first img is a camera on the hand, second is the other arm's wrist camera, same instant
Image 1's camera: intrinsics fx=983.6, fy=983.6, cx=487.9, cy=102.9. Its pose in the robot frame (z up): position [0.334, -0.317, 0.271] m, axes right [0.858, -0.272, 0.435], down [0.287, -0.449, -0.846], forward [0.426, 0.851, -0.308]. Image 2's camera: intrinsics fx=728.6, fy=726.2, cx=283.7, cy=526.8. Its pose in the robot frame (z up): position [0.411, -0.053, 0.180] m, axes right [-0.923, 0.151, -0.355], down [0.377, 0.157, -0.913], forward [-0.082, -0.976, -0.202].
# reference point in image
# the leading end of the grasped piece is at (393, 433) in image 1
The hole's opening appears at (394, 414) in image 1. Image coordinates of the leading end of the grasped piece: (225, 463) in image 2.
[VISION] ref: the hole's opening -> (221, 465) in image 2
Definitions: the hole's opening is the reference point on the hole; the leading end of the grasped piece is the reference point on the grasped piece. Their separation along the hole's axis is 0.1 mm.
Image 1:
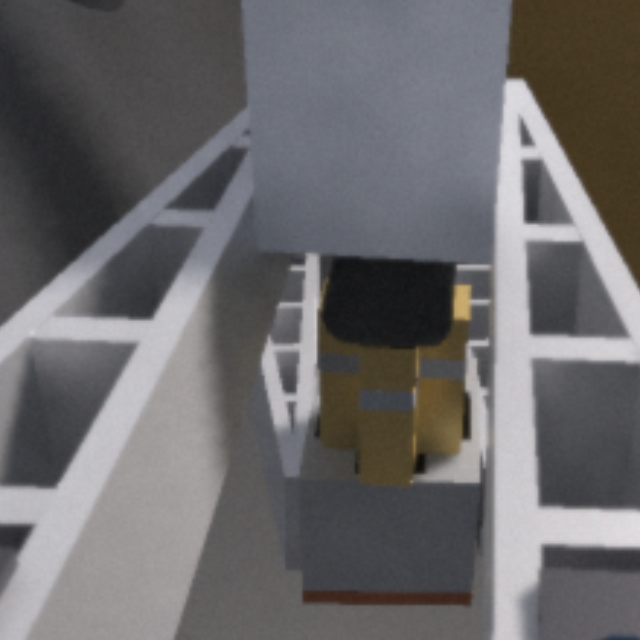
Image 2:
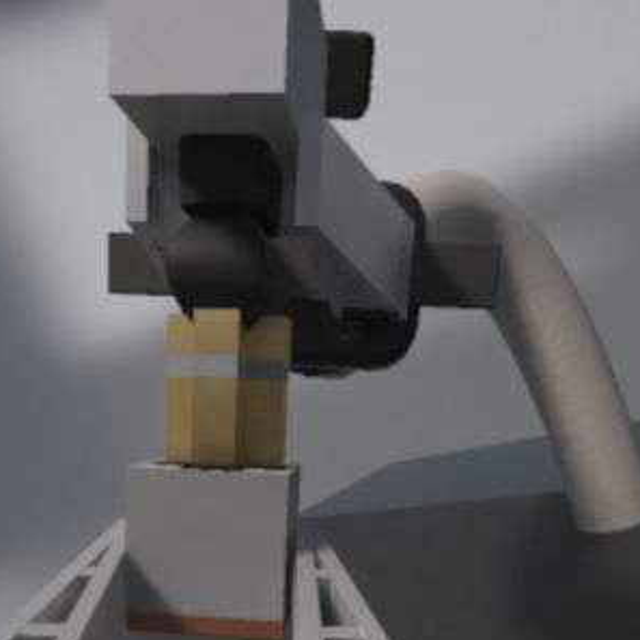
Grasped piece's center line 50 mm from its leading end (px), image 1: (398, 176)
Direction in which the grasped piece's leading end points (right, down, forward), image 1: [-0.06, 0.89, 0.45]
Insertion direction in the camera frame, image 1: [-0.06, 0.89, 0.45]
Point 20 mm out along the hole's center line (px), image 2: (224, 359)
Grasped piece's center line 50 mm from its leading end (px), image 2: (233, 198)
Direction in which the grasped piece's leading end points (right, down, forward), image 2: [-0.04, 0.99, 0.15]
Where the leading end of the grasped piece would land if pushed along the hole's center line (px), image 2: (225, 463)
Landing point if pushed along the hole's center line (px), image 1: (393, 434)
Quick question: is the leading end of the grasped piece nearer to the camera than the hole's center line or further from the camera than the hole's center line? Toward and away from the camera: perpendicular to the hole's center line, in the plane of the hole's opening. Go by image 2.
Further
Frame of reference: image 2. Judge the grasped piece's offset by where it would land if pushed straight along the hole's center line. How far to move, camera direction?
4.6 mm toward the camera.
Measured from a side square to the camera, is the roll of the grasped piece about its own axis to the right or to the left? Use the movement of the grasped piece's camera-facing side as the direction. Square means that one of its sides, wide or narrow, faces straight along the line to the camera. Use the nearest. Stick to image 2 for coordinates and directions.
Left
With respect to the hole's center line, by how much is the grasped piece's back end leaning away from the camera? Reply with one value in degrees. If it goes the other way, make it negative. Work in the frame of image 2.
0
